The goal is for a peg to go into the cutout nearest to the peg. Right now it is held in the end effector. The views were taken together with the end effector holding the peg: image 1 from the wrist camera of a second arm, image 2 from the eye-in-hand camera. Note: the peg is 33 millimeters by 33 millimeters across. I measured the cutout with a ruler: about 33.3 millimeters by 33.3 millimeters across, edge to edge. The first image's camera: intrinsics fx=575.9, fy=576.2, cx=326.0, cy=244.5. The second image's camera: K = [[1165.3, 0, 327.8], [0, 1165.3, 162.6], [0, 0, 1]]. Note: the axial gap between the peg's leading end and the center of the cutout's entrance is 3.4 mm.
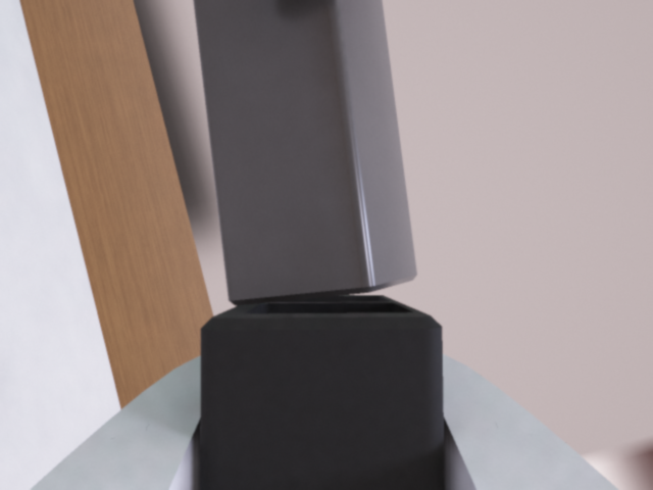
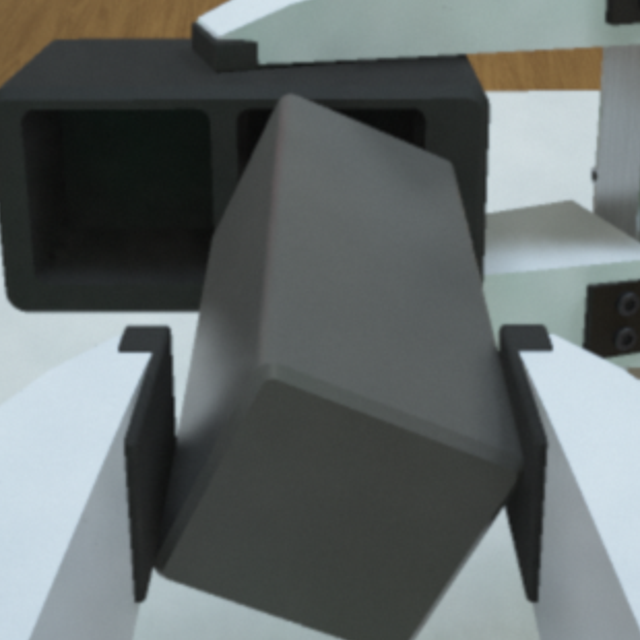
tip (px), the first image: (328, 292)
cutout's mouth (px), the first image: (328, 307)
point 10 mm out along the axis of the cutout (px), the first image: (328, 262)
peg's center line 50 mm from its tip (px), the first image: (301, 71)
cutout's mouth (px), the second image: (331, 198)
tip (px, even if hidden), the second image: (331, 203)
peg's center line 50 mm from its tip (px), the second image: (333, 366)
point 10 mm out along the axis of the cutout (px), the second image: (331, 217)
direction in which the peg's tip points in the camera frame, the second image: [0.00, -0.41, 0.91]
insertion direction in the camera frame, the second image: [0.00, -0.31, 0.95]
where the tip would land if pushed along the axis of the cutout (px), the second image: (331, 197)
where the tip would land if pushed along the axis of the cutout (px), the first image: (328, 307)

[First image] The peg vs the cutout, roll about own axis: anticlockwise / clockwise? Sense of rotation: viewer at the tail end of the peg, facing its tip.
clockwise

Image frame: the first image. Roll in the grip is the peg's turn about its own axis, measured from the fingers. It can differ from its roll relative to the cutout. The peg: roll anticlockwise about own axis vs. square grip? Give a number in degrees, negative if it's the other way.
-25.3

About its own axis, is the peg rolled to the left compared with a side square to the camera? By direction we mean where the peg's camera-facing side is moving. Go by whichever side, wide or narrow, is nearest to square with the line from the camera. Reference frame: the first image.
yes

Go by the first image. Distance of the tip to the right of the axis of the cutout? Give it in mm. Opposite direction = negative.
0.1

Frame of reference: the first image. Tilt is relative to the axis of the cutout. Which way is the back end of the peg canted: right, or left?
It's canted left.

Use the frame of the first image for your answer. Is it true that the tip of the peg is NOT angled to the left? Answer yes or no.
yes
